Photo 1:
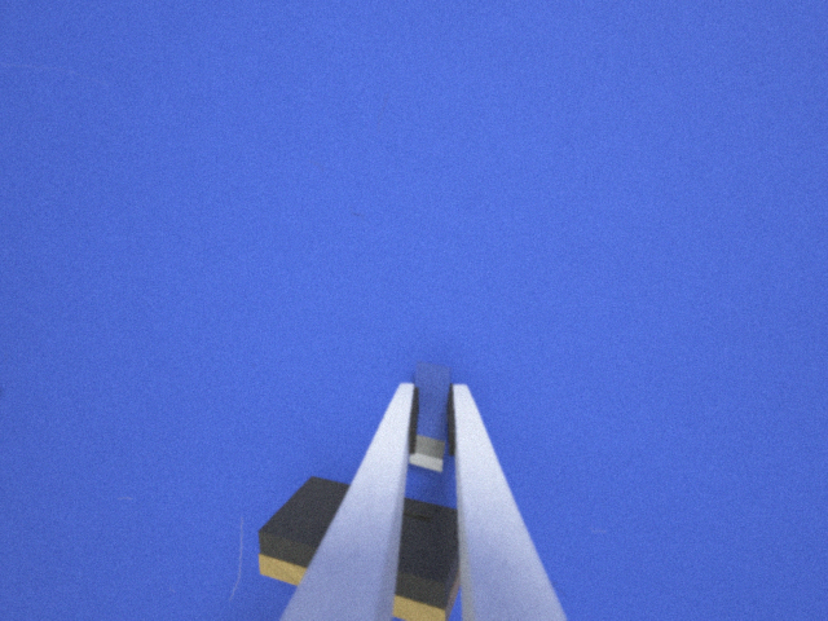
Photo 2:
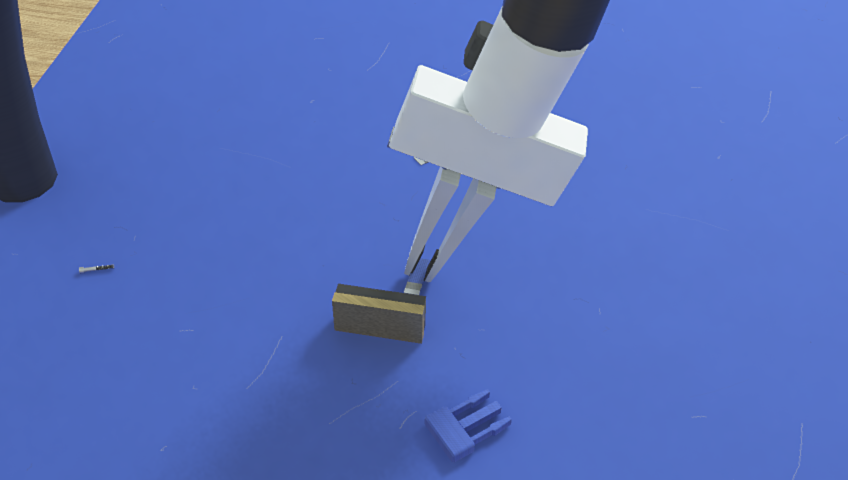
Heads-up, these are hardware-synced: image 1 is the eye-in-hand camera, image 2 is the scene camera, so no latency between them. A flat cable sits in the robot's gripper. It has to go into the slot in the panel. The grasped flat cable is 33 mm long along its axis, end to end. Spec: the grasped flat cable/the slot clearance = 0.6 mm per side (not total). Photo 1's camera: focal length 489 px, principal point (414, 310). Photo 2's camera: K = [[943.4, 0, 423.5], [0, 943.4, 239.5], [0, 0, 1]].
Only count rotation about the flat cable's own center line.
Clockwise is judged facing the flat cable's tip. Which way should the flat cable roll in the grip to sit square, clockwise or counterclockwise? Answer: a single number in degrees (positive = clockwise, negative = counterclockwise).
19

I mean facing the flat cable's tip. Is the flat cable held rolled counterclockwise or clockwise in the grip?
counterclockwise

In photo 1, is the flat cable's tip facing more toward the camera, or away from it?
away
